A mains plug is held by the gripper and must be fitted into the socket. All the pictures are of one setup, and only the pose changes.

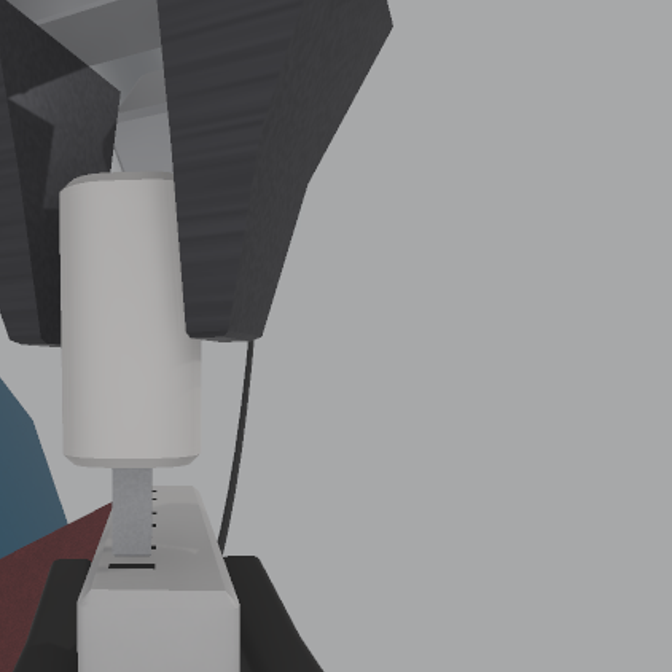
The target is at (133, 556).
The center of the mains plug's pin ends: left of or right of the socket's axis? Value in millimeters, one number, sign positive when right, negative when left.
0
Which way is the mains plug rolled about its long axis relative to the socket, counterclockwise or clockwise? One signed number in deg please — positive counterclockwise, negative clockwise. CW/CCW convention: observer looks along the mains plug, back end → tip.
0
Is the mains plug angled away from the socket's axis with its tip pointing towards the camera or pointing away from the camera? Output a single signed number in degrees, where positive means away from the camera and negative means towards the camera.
0
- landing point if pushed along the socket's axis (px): (133, 556)
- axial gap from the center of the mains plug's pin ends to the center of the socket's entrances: 2 mm

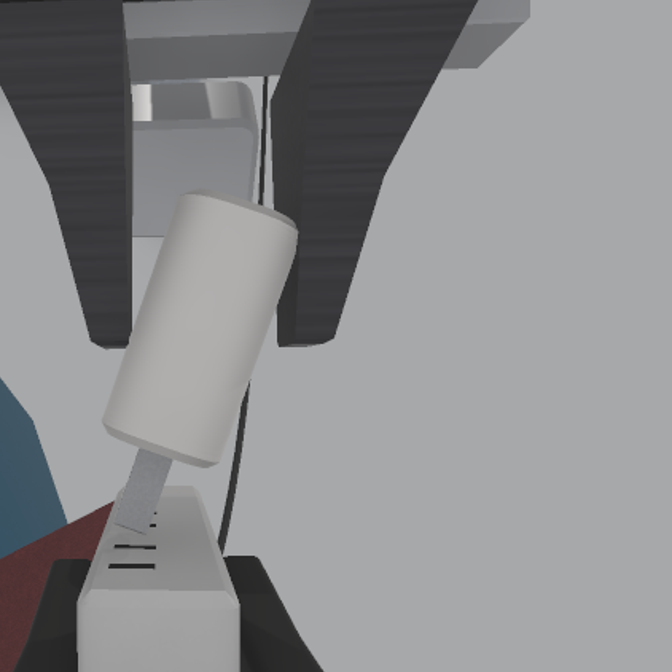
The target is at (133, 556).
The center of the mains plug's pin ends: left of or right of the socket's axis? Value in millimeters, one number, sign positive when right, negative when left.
0
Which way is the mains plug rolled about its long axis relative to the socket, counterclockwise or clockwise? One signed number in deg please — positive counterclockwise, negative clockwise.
0
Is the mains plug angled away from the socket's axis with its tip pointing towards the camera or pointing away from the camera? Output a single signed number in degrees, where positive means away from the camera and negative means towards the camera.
+1
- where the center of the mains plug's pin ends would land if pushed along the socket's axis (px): (131, 539)
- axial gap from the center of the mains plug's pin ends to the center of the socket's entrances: 4 mm

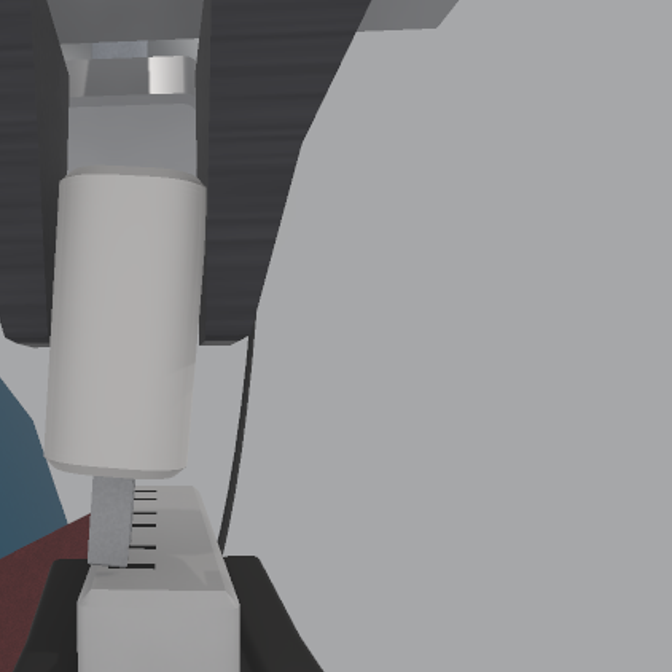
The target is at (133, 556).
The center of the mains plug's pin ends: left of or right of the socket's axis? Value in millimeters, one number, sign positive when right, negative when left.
-4
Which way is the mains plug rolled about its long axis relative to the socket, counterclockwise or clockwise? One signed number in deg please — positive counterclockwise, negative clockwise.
0
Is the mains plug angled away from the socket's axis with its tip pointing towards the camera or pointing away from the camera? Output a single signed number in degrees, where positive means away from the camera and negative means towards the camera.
+2
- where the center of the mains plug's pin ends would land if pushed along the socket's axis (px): (110, 561)
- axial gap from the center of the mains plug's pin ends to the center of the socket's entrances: 1 mm

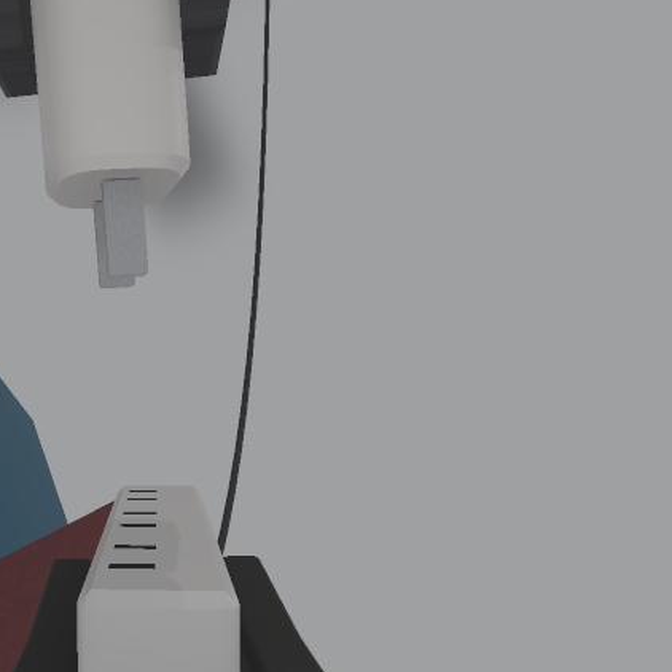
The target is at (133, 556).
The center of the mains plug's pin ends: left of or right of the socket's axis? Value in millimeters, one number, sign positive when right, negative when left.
-2
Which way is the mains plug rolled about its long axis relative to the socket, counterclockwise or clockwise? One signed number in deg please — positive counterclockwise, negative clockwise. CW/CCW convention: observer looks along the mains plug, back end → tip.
+12
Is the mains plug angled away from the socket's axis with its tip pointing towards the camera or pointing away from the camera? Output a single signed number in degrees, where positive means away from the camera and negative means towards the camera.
+1
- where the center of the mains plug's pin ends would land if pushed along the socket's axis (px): (124, 555)
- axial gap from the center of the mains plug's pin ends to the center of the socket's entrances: 47 mm

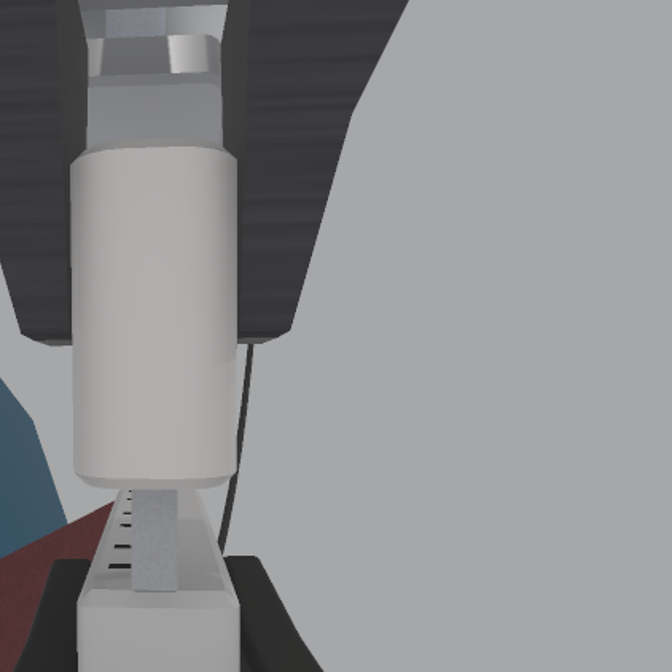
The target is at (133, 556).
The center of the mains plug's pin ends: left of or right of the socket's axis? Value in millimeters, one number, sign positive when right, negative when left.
+3
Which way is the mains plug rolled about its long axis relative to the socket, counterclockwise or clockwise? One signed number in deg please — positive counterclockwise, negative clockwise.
0
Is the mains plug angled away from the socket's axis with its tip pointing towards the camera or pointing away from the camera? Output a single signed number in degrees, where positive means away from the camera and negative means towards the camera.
0
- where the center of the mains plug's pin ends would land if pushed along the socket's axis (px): (155, 584)
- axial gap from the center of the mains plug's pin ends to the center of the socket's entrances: 1 mm

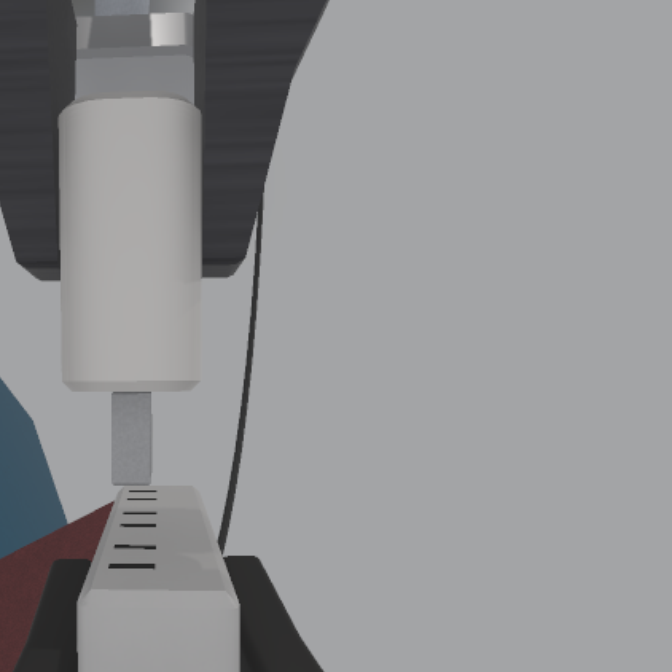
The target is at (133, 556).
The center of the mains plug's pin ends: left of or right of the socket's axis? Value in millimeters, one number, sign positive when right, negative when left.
0
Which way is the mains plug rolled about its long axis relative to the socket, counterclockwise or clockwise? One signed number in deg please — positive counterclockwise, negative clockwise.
0
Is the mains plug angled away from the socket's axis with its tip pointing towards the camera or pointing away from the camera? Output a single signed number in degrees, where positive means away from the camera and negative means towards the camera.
0
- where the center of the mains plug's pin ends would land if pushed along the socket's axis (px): (133, 556)
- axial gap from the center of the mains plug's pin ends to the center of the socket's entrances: 13 mm
